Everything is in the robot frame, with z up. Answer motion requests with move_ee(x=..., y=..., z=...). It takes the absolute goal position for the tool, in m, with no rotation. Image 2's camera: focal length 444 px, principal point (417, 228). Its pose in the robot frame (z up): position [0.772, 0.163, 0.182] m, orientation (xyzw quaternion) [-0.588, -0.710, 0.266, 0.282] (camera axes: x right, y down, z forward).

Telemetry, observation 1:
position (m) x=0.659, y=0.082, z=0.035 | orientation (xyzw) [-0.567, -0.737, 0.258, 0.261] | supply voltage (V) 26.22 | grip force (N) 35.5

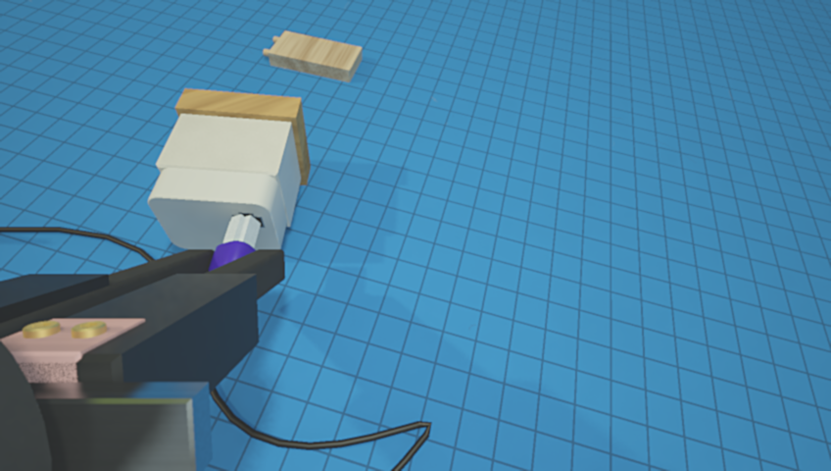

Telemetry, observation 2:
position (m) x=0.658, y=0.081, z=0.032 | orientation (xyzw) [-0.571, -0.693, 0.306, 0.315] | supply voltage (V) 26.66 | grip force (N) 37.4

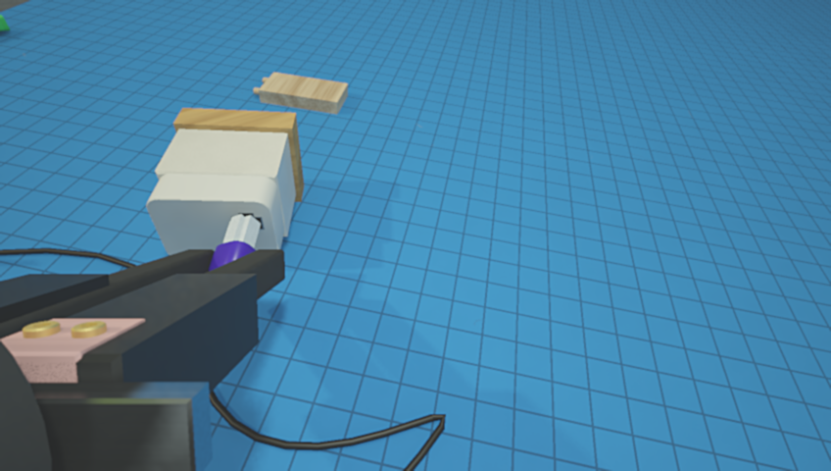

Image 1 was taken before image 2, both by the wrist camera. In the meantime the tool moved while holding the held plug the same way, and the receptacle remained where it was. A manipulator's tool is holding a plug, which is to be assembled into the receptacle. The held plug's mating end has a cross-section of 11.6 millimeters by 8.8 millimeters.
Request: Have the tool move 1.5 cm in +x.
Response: move_ee(x=0.673, y=0.081, z=0.032)
